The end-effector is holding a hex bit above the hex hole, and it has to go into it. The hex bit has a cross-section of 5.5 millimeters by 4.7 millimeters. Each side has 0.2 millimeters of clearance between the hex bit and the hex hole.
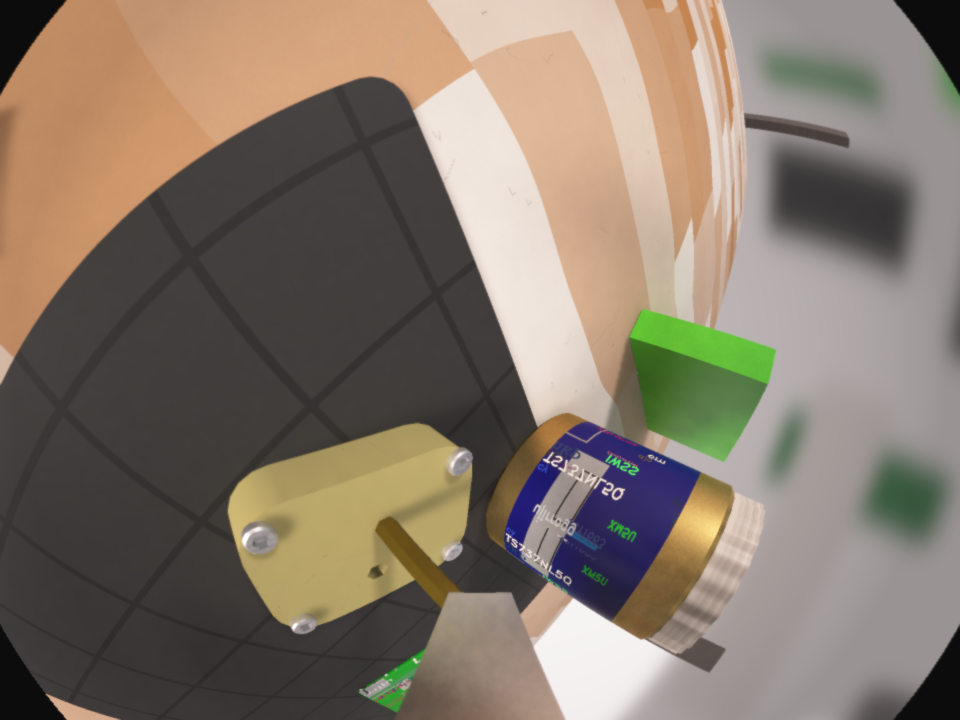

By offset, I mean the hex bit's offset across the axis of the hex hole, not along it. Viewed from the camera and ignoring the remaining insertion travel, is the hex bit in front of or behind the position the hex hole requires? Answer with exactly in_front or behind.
in_front
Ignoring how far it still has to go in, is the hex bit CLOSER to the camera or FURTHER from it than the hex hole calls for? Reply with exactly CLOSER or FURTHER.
CLOSER
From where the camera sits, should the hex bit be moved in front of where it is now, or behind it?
behind
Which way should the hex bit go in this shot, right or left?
It should go left.
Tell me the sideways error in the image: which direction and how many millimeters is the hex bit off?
Right, 8 mm
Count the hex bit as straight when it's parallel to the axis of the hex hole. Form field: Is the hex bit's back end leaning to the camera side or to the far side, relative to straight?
The back end leans 3° to the far side.
